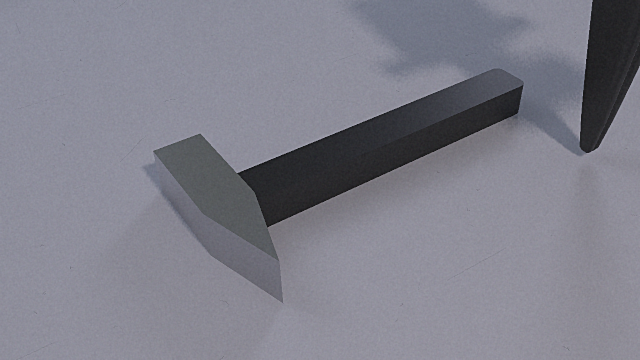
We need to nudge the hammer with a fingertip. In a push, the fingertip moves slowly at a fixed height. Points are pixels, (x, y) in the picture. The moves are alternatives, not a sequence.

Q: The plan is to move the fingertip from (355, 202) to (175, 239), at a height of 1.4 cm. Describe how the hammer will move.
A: It slides, and turns clockwise by about 45° (seen from above).

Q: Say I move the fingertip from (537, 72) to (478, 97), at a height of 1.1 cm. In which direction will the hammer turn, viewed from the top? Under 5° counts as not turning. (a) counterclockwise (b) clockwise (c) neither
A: c

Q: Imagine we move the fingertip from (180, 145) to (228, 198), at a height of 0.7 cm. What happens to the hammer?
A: It slides along with almost no turn.

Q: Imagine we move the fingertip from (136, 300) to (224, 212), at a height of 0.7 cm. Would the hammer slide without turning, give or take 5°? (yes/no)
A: yes

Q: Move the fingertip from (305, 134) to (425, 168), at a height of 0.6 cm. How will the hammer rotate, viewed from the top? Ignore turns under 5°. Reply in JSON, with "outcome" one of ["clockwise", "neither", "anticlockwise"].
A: {"outcome": "clockwise"}

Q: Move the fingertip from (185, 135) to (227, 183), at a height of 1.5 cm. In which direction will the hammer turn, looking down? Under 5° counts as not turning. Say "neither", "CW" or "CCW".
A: neither
